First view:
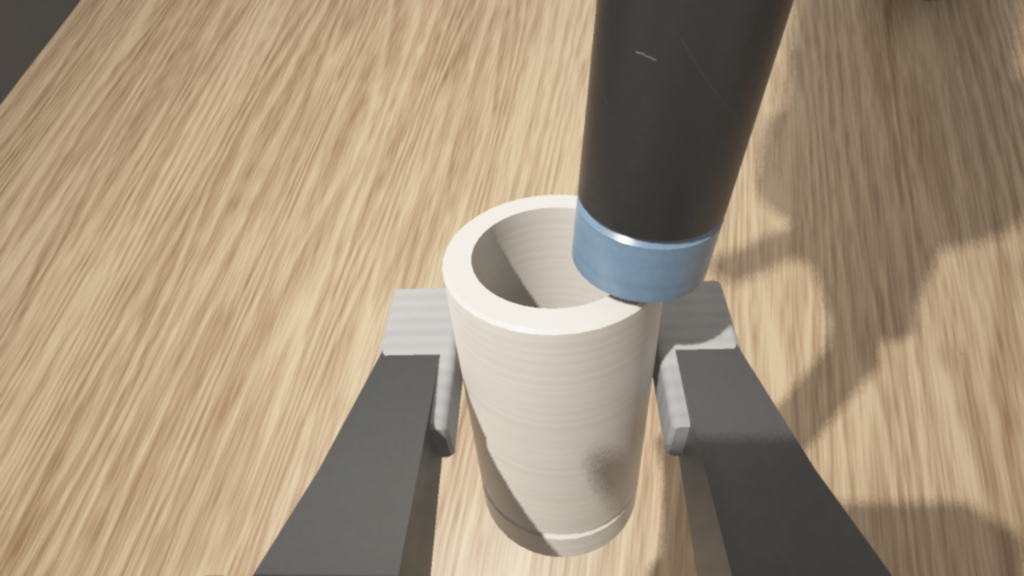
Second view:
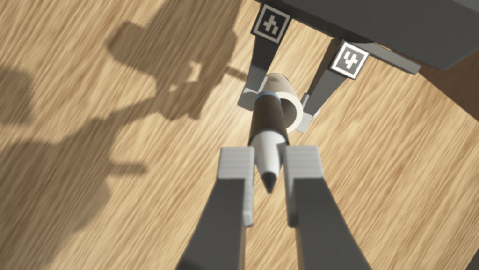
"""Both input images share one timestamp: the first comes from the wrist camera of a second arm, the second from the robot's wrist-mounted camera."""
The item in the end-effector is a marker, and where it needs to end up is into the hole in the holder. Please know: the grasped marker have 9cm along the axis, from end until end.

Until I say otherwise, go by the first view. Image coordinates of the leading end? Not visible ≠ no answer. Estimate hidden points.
(637, 261)

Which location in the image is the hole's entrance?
(553, 252)

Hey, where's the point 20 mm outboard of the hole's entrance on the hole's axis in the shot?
(548, 86)

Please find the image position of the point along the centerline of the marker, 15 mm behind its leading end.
(662, 141)

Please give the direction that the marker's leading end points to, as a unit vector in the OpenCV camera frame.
[-0.01, 0.73, 0.69]

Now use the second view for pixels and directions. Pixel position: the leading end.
(267, 103)

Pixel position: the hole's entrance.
(279, 114)

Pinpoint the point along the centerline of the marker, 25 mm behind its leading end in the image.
(267, 116)

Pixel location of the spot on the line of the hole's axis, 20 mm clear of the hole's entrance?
(283, 128)

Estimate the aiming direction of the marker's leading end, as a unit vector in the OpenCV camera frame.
[0.08, -0.35, 0.93]

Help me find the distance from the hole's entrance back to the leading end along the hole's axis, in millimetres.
0.7

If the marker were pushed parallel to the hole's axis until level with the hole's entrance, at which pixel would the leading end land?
(267, 103)

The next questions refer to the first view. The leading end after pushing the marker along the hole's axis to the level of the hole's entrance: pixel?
(637, 266)

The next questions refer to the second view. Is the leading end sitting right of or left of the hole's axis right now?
Left

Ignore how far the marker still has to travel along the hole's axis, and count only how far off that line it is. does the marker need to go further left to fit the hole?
no

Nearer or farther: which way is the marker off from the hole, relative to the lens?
Nearer

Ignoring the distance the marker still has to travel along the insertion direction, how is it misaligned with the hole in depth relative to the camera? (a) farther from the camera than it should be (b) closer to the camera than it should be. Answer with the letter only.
b

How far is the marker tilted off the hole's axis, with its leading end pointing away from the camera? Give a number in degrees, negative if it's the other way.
5

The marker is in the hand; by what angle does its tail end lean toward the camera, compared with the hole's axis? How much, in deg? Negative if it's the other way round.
5

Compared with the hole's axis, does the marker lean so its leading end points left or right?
Right

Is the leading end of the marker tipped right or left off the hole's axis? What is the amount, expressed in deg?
2° right
